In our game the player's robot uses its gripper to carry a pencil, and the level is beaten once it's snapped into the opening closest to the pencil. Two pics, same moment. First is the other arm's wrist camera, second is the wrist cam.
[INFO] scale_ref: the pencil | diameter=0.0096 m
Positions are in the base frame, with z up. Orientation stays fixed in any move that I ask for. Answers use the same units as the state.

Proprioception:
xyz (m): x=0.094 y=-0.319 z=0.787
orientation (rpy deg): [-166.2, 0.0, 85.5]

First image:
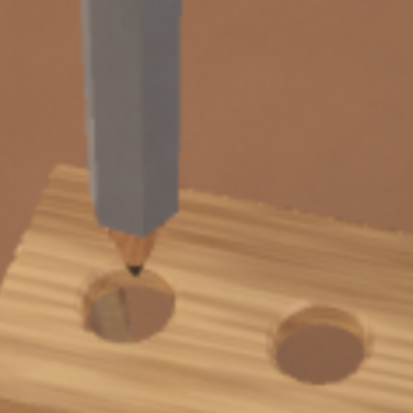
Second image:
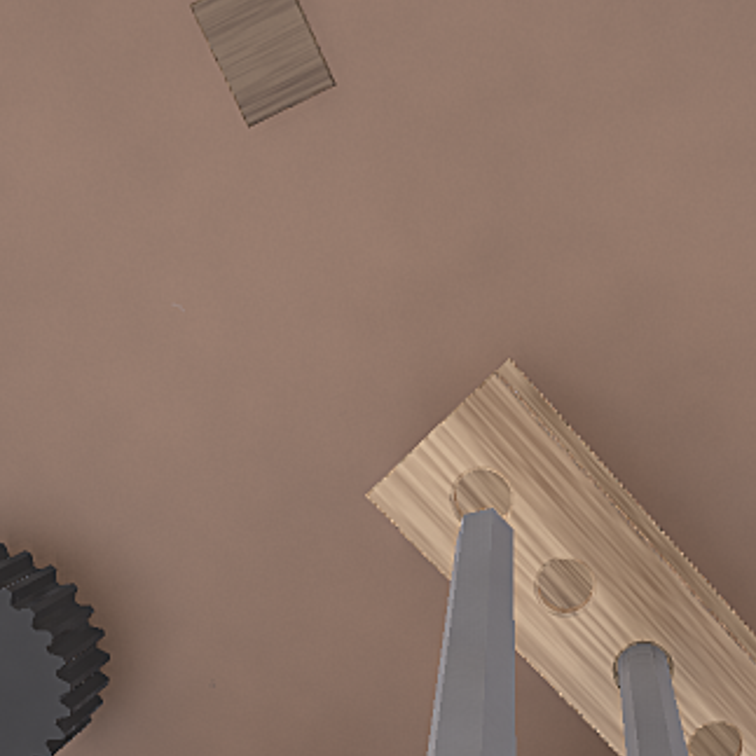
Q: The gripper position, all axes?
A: x=0.094 y=-0.319 z=0.787
